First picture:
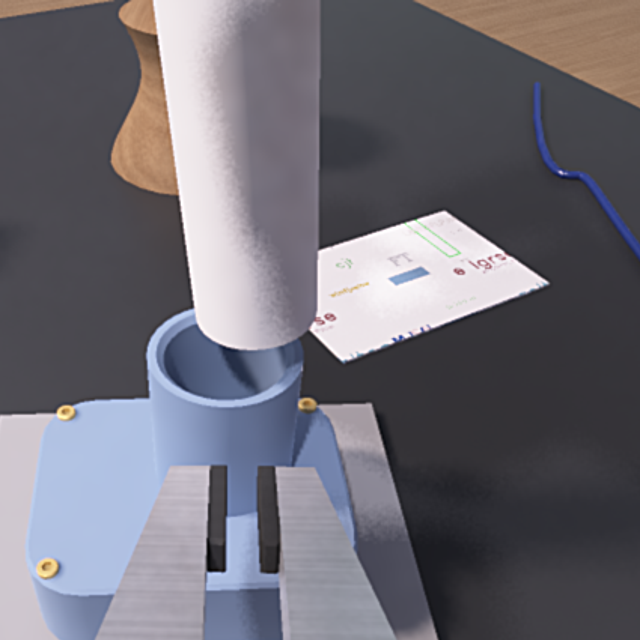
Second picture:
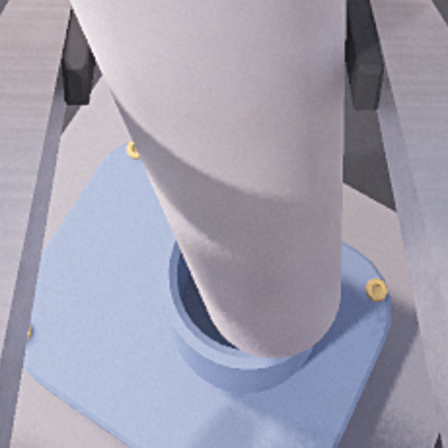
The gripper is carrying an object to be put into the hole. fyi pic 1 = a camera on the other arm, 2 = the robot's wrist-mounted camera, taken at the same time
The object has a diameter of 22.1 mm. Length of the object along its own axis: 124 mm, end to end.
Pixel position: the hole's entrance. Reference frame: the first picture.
x=225, y=352

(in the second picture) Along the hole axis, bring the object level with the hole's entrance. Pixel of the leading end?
x=269, y=298

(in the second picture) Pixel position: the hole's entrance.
x=245, y=273

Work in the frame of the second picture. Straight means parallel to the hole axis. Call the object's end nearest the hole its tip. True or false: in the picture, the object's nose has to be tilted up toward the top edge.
True

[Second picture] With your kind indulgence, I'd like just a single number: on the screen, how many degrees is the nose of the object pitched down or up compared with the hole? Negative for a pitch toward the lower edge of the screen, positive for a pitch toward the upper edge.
-2°

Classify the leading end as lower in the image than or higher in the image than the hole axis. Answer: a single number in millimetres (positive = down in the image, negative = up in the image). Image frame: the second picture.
4.1

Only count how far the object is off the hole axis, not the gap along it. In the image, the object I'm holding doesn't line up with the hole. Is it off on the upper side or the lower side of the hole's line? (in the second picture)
lower

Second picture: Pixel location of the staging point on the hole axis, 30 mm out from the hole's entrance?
x=249, y=227

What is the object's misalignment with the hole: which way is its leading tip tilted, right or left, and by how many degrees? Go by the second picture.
Right, 5 degrees

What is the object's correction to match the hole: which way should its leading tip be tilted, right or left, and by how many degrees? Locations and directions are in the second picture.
Left, 5 degrees

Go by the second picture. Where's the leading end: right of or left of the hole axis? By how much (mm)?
right, 3.8 mm

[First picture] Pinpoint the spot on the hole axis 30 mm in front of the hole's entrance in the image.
x=228, y=214

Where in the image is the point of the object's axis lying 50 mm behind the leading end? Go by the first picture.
x=237, y=19

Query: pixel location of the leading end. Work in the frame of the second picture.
x=271, y=283

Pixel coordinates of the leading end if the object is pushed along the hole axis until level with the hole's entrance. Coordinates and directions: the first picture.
x=253, y=356

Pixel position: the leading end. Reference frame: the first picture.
x=256, y=309

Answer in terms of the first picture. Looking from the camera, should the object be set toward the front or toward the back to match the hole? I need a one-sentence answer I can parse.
It should be set toward the back.

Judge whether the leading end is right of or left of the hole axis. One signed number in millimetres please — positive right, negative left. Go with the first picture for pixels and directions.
5.5

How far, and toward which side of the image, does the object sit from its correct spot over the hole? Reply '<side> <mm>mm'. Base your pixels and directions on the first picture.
right 5.5mm

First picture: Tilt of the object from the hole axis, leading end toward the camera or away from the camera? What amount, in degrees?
away, 1 degree

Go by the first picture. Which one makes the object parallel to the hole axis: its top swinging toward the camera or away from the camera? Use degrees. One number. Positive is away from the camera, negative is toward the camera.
1
